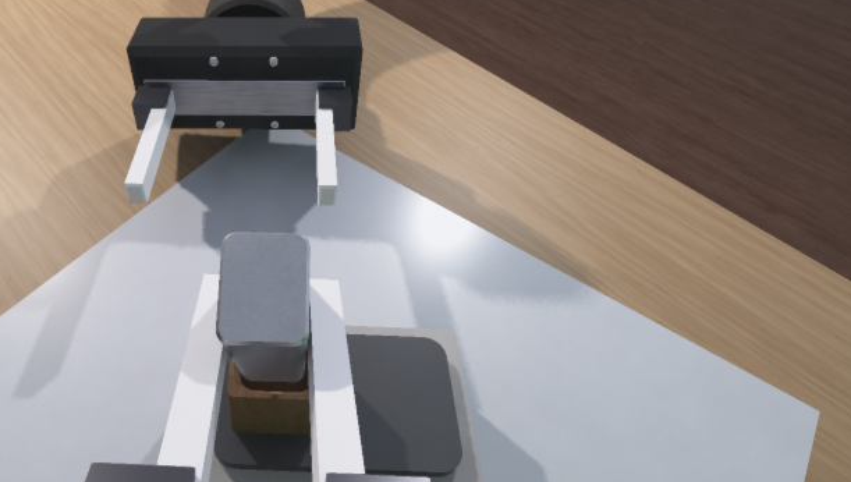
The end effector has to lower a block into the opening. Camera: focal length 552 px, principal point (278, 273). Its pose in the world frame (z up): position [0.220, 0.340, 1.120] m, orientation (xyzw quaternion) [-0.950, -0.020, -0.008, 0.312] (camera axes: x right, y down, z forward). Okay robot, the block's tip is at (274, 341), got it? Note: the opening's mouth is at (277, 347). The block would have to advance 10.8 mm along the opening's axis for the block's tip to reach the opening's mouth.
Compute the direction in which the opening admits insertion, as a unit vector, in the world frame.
[0.00, 0.00, -1.00]
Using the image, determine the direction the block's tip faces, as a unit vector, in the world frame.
[0.04, 0.32, -0.95]
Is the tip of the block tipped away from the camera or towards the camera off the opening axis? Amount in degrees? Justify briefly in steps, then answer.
Tip at (274, 341)
50 mm back along its center line: (267, 303)
If it were straight, that would be at (278, 248)
The difference has a component of 49.8 px towards the camera
At about 3.15 px/mm, that's 49.8 / 3.15 = 15.8 mm
Its rear end leans asin(15.8 / 50) = 18° that way, so its tip points away from the camera
Answer: away, 18 degrees
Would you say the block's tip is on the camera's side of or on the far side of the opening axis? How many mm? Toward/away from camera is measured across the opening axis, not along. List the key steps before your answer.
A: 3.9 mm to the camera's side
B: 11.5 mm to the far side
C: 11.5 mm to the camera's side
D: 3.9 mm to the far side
Tip at (274, 341), opening at (277, 347)
Gap along the axis ≈ 10.8 mm
Pushed straight in, it lands at (273, 356)
Its miss has a component of 9.9 px towards the camera
Scale that way ≈ 2.51 px/mm
Offset = 9.9 / 2.51 = 3.9 mm
Answer: A
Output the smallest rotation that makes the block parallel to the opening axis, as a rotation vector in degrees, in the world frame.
[-18, 3, 0]
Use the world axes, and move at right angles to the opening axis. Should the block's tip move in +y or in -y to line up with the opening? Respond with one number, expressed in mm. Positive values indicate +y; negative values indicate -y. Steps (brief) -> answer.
Move right ≈ 1.3 mm, along [1.00, -0.01, 0.00]
Move away from the camera ≈ 3.9 mm, along [0.01, 1.00, 0.00]
y: 1.3 × -0.01 + 3.9 × 1.0 = 3.9 mm
Answer: 3.9
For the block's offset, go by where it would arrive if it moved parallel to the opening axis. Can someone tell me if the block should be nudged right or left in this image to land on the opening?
It should be nudged right.
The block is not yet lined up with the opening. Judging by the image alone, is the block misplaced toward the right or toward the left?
Toward the left
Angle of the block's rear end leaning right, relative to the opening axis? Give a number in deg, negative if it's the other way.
-2
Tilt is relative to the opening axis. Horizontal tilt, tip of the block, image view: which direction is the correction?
Left
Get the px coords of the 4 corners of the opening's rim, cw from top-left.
(243, 307), (314, 310), (314, 391), (237, 387)
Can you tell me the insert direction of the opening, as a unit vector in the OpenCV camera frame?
[-0.03, 0.59, 0.81]
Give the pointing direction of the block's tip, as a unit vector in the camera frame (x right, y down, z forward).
[0.03, 0.31, 0.95]
